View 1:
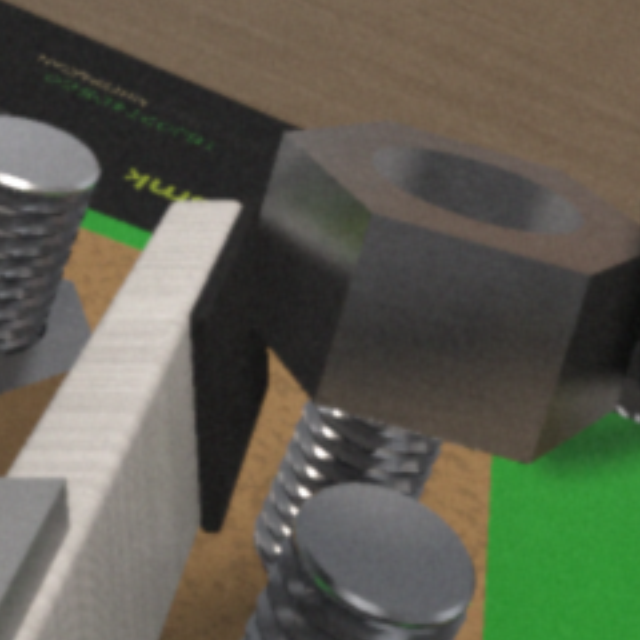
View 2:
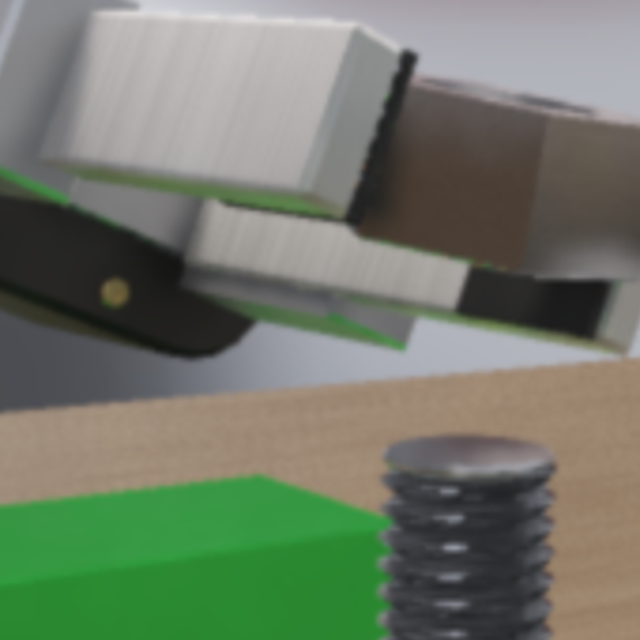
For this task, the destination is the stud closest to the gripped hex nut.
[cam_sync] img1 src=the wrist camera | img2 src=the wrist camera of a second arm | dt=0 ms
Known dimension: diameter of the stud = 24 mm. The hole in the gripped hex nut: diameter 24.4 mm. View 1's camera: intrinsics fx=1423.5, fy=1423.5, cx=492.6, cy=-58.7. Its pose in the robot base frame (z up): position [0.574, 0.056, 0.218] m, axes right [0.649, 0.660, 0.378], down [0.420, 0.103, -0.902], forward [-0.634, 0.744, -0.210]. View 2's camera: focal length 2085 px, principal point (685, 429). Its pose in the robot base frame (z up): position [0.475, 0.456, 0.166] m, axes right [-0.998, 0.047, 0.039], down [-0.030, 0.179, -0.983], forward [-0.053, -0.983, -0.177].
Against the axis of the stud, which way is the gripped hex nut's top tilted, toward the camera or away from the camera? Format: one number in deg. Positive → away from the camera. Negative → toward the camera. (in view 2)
-2

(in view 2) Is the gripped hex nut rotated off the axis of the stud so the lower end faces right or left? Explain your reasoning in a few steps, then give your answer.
Lower end at (483, 246)
20 mm back along its center line: (509, 99)
If it were straight, that would be at (487, 96)
The difference has a component of 22.7 px right
At about 7.55 px/mm, that's 22.7 / 7.55 = 3.0 mm
Its top leans asin(3.0 / 20) = 9° that way, so its lower end points left
Final answer: Left

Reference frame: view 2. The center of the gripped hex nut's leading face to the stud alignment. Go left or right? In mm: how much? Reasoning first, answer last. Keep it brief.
Lower end at (483, 246), stud at (469, 450)
Gap along the axis ≈ 26.6 mm
Pushed straight on, it lands at (479, 440)
Its miss has a component of 10.2 px right
Scale that way ≈ 7.42 px/mm
Offset = 10.2 / 7.42 = 1.4 mm
Final answer: 1.4 mm left

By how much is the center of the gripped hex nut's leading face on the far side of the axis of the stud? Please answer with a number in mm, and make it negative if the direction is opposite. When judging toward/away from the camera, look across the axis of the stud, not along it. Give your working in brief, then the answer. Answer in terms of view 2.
View 2: lower end at (483, 246), stud at (469, 450)
View 1: lower end at (425, 359), stud at (388, 545)
Let g be the gap along the axis, d the offset away from view 2's camera, and s the offset to the right in view 2
s ≈ 1.4 mm
In view 2 it looks 27.4 mm out along the axis: 0.98 g + 0.19 d = 27.4
In view 1 it looks 18.9 mm out along the axis: 0.82 g - 0.49 d + 0.3 s = 18.9
Solving: g = 26.6 mm, d = 6.9 mm
Final answer: 6.9
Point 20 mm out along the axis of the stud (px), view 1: (451, 405)
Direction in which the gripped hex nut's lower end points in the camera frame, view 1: [-0.29, 0.95, 0.09]
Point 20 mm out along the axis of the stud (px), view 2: (472, 301)
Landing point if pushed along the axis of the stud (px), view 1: (340, 552)

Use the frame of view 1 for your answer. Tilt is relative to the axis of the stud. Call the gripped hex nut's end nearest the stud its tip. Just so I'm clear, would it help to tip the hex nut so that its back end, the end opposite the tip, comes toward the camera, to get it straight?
Yes

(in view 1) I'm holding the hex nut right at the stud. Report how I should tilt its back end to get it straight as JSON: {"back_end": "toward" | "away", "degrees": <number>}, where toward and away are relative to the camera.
{"back_end": "toward", "degrees": 6}

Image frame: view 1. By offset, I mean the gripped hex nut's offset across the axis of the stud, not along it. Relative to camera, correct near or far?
Far

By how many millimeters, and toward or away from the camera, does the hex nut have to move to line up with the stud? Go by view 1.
5.1 mm away from the camera.

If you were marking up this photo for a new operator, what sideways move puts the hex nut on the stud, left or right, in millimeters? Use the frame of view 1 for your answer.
Right, 4.8 mm

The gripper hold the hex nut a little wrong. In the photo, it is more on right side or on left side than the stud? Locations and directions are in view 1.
Left side

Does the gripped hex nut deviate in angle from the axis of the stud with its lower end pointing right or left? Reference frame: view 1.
Right

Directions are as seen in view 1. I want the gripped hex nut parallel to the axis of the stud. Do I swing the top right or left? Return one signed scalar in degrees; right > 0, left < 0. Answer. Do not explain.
6
